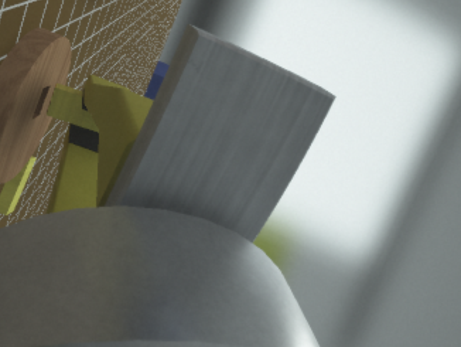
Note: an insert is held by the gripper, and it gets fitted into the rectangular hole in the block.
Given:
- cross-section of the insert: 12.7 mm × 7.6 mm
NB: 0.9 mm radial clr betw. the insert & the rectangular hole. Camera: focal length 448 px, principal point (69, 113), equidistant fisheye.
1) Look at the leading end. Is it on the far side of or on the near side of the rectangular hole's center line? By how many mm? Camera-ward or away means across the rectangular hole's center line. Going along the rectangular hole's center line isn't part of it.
Can't tell exactly from this view: somewhere between 8 mm to the near side and 3 mm to the far side. I'd look again from closer, or from another side.
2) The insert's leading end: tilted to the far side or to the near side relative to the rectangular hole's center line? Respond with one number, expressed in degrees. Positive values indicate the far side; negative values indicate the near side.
-13
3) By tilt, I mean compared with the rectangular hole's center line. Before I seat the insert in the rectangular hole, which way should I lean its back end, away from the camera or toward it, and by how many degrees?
Toward the camera, by 13 degrees.
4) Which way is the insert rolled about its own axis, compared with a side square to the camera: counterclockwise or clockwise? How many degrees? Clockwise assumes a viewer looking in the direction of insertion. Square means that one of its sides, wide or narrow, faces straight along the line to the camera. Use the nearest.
Counterclockwise, 18°
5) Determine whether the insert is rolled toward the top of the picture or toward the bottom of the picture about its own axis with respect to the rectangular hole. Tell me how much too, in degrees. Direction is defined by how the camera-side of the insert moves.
Down, 2°
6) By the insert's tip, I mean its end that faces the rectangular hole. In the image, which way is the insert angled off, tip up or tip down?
Tip down
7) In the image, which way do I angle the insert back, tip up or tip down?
Tip up
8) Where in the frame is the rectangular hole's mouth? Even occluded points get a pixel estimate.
(41, 102)
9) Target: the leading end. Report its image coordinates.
(51, 98)
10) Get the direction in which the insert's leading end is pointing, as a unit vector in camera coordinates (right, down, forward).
[-0.95, -0.32, -0.05]
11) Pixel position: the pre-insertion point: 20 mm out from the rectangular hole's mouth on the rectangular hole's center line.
(83, 121)
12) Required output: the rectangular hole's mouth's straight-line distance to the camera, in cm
19.3 cm
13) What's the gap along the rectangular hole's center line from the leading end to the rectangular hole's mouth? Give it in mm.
4 mm
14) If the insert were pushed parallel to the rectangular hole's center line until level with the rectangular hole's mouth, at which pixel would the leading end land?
(43, 95)
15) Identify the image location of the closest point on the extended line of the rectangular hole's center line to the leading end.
(48, 105)
